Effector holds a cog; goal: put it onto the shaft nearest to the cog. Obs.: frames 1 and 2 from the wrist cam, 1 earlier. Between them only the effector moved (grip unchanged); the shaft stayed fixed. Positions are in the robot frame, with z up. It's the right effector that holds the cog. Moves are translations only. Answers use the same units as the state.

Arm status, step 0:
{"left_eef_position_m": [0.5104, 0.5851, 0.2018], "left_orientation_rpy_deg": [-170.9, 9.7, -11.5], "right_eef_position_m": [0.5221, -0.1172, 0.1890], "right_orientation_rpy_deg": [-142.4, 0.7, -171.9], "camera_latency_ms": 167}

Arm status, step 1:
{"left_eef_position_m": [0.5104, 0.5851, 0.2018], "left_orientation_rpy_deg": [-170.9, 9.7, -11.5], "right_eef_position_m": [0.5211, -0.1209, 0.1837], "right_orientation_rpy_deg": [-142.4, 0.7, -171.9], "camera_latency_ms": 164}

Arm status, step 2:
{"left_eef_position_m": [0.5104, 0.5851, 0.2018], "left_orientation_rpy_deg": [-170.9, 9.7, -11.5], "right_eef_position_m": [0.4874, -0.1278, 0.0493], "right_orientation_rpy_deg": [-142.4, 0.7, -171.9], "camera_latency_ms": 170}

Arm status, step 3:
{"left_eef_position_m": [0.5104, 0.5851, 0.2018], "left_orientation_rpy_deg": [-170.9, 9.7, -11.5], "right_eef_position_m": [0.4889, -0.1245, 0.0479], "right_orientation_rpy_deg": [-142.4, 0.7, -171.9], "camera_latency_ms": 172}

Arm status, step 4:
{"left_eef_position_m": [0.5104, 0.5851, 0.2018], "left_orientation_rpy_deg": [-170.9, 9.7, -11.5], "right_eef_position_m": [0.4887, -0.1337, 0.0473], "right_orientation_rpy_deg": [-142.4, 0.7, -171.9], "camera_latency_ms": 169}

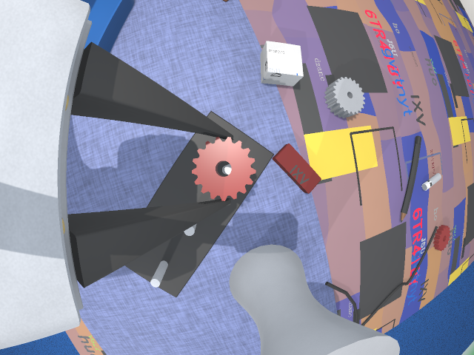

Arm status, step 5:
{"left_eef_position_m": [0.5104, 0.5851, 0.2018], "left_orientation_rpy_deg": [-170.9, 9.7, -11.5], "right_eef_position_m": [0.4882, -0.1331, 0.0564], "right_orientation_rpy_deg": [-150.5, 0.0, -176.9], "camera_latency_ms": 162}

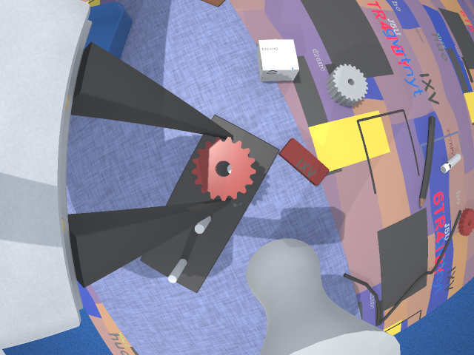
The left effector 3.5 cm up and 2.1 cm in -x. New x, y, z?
[0.4894, 0.5851, 0.2368]
